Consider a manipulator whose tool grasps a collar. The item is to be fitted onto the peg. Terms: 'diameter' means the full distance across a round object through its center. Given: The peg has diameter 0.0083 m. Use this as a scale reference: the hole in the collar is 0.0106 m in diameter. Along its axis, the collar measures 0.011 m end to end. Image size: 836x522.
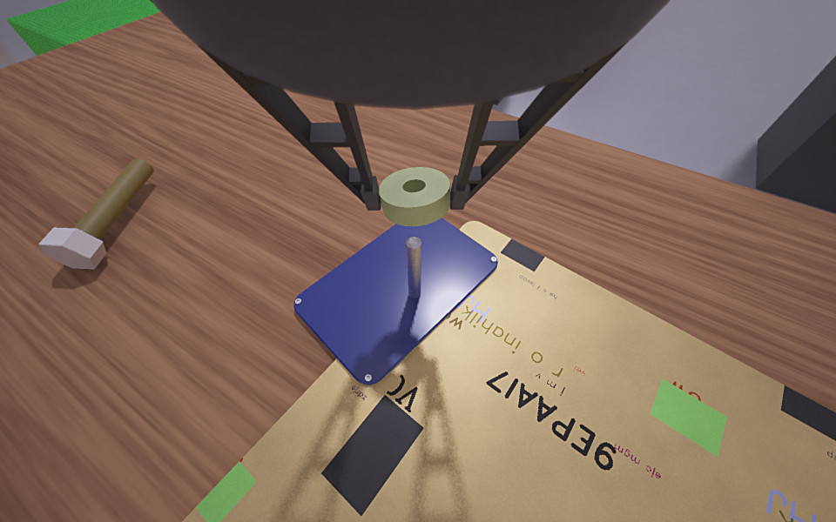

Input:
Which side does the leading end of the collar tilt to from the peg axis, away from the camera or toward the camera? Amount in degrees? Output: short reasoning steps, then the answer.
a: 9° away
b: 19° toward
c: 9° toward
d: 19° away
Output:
Leading end at [416, 205]
10 mm back along its center line: [414, 186]
If it were straight, that would be at [416, 188]
The difference has a component of 2.3 px away from the camera
At about 1.52 px/mm, that's 2.3 / 1.52 = 1.5 mm
Its top leans asin(1.5 / 10) = 9° that way, so its leading end points toward the camera
So: c

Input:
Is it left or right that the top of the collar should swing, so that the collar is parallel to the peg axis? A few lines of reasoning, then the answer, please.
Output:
Leading end at [416, 205]
10 mm back along its center line: [414, 186]
If it were straight, that would be at [416, 188]
The difference has a component of 2.1 px left
At about 2.22 px/mm, that's 2.1 / 2.22 = 0.9 mm
Its top leans asin(0.9 / 10) = 5° that way, so its leading end points right
So: right

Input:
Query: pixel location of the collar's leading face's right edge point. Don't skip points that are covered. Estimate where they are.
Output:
[450, 201]

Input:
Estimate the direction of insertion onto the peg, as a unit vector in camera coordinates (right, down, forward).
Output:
[0.00, 0.59, 0.81]

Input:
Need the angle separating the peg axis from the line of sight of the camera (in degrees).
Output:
39°

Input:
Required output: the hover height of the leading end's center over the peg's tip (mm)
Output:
26.6 mm

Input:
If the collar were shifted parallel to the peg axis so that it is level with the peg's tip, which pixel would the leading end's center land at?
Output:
[416, 240]
